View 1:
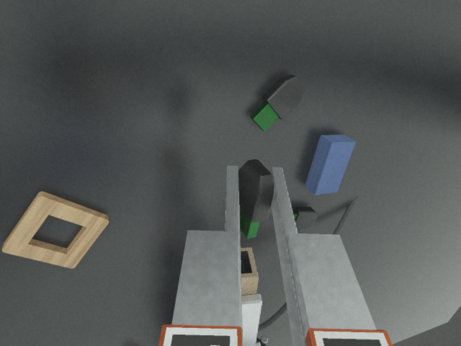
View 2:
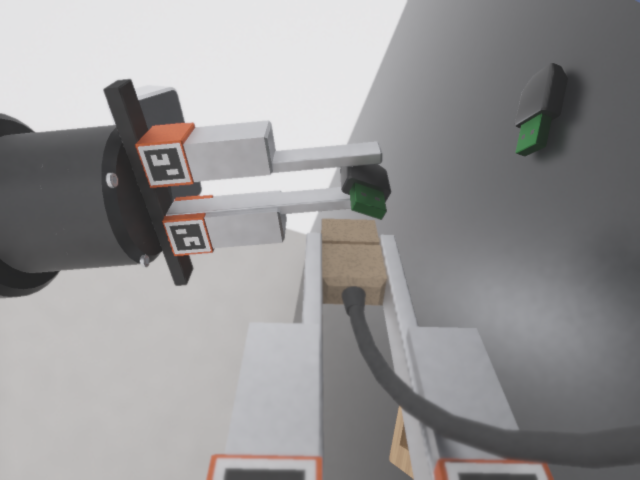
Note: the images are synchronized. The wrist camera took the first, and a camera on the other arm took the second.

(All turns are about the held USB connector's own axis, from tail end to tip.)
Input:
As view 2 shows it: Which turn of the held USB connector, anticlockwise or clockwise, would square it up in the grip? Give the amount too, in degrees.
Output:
Anticlockwise, 27°
